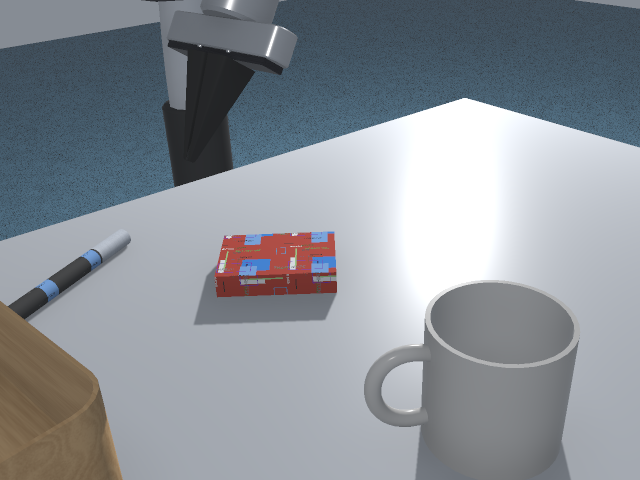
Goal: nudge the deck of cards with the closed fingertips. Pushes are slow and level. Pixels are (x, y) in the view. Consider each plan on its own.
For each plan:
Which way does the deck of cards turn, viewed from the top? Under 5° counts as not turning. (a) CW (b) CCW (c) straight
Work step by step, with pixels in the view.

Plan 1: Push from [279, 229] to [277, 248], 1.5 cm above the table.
Center of mass: [278, 262]
Looking along the push, its line passes 0.1 cm right of the center of mass.
That leaves almost no lever to turn it.
Answer: c

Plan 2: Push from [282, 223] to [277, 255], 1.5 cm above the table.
Center of mass: [278, 262]
The line of the push goes through the center of mass.
That leaves almost no lever to turn it.
Answer: c
